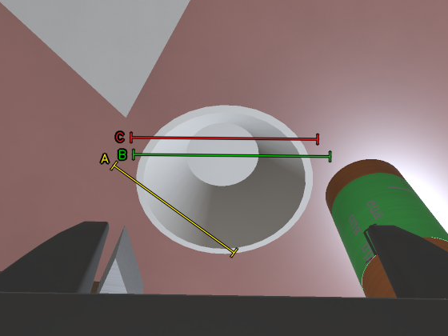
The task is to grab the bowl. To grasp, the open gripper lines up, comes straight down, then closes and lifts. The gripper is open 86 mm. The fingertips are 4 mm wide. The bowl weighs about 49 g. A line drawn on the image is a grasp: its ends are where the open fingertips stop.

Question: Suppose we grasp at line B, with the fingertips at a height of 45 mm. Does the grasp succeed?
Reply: No.
